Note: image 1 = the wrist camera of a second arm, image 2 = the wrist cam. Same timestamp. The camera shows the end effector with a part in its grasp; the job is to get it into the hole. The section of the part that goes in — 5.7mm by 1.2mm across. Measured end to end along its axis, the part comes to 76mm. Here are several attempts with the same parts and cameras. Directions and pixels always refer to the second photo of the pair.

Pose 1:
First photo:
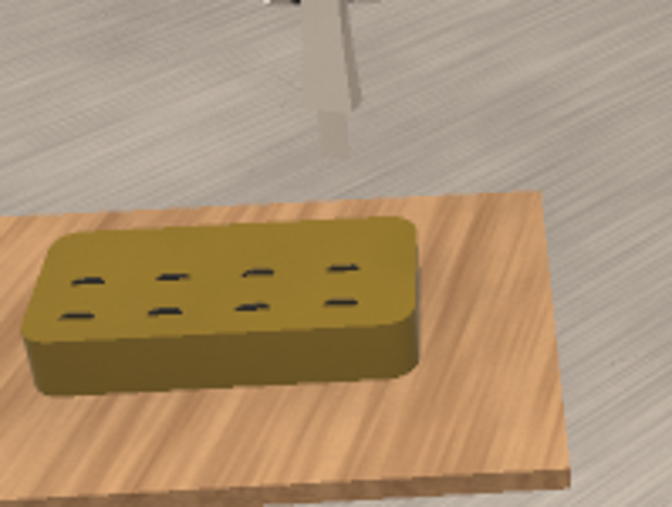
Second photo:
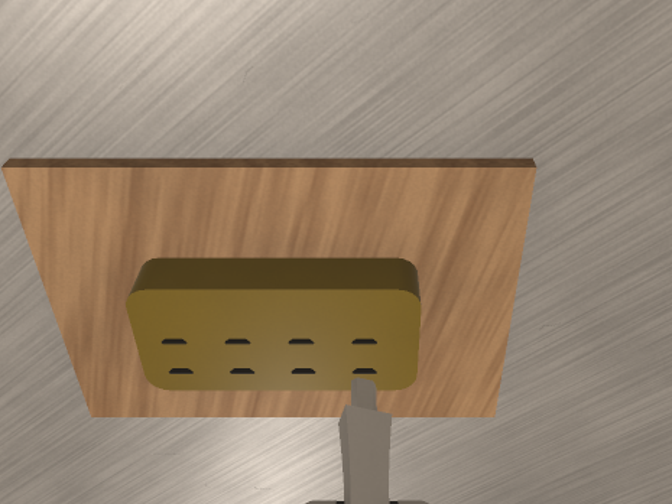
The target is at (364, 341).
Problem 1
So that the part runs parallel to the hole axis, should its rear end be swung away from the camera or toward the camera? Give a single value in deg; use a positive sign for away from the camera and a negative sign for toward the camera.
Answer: 3
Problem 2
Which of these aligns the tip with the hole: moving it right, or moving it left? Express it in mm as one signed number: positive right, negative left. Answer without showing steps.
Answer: 0.0

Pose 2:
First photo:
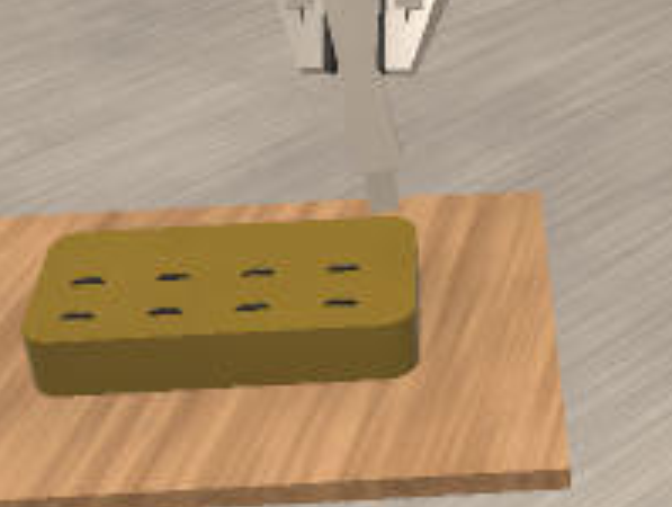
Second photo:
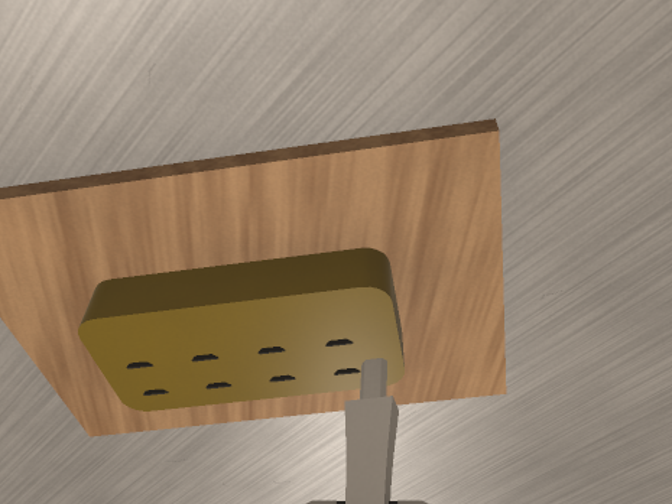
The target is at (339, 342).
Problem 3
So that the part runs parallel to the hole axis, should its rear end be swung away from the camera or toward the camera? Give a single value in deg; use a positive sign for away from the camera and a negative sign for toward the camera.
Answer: -4
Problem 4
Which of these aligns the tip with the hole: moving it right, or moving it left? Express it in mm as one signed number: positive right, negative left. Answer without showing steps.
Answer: -7.7

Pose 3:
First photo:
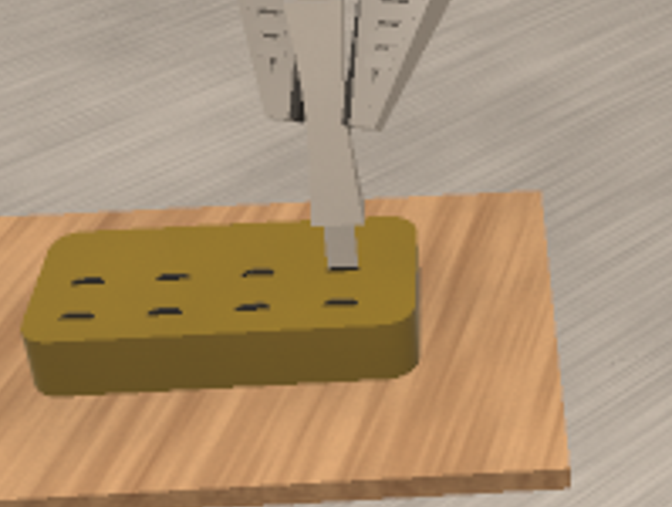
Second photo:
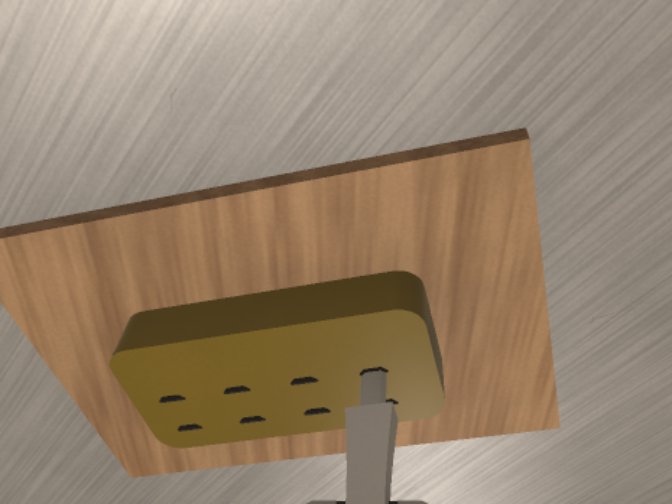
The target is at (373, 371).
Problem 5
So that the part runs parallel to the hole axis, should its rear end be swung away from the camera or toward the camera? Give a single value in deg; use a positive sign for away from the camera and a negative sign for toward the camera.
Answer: 0
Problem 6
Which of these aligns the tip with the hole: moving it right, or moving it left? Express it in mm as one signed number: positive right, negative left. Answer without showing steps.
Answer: 0.0

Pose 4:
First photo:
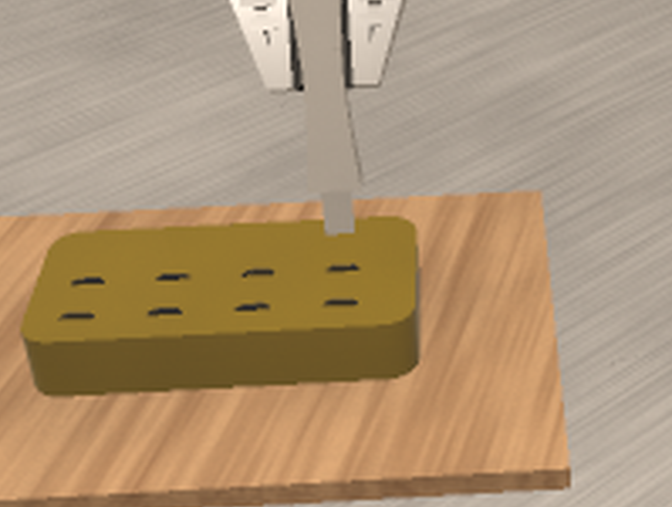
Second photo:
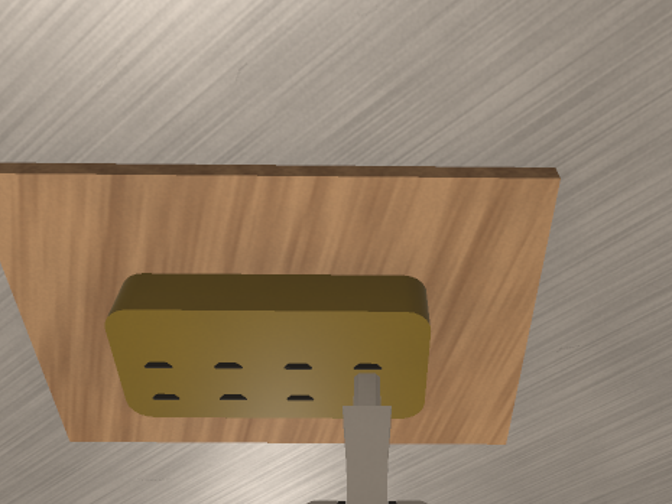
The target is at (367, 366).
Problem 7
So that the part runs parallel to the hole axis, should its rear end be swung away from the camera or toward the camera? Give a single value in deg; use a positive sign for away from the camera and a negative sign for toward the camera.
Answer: 0
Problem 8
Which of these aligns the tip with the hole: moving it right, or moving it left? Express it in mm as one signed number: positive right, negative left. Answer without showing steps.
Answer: 0.1

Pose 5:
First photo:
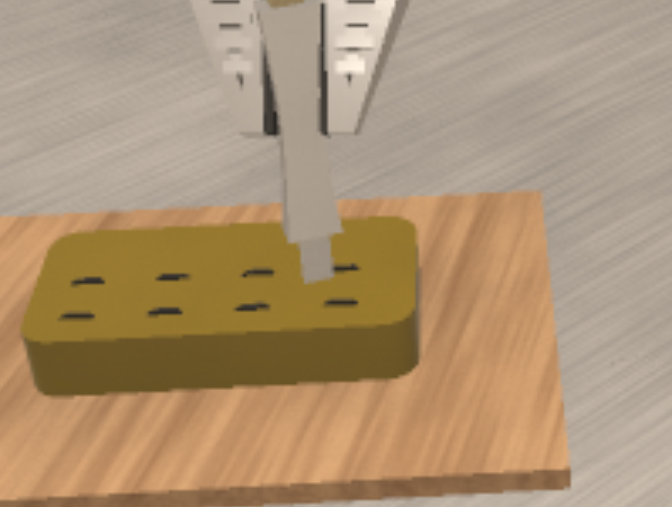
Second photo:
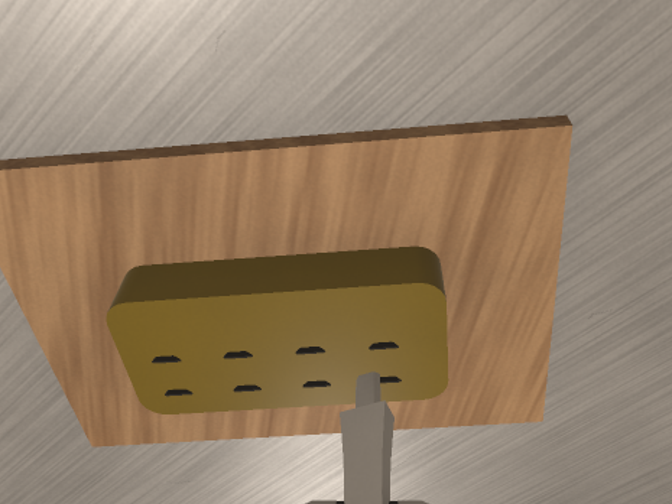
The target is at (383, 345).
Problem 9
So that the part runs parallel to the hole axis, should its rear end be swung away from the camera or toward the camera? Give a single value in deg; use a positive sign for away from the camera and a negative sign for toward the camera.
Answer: 0
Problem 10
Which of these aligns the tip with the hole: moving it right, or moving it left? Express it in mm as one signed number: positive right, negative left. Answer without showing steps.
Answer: 3.6

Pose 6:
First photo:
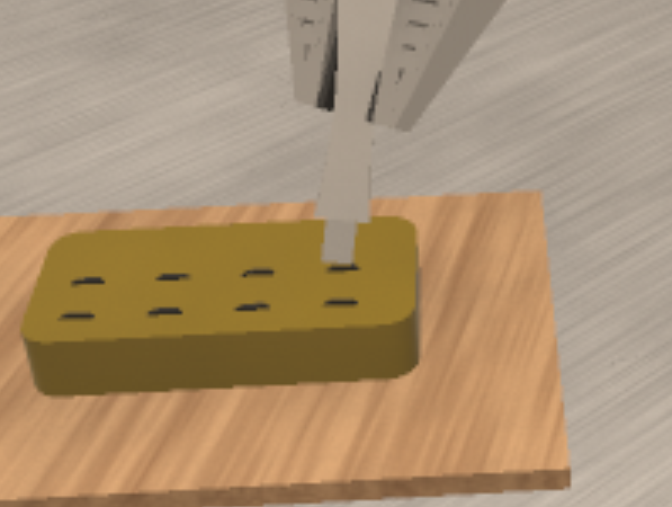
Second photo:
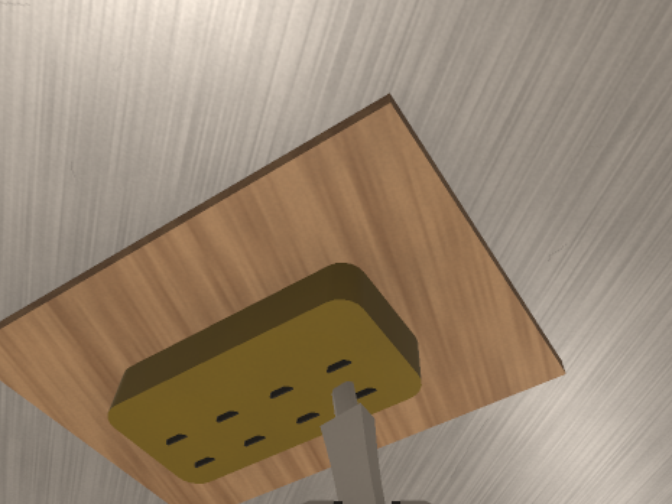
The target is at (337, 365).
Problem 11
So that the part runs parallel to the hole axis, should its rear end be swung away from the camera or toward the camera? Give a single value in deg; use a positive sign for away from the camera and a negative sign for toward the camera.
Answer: 6
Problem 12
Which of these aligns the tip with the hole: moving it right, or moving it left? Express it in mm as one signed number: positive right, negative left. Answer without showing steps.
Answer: -0.9
